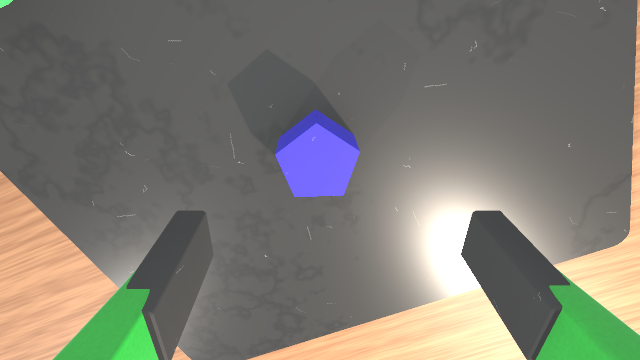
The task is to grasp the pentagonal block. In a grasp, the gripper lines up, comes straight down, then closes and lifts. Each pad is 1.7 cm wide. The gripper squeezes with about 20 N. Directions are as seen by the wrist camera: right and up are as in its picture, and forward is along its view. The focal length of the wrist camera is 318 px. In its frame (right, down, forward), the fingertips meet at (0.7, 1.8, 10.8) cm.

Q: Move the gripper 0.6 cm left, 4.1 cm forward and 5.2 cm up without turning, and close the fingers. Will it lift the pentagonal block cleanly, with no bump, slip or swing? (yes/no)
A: no
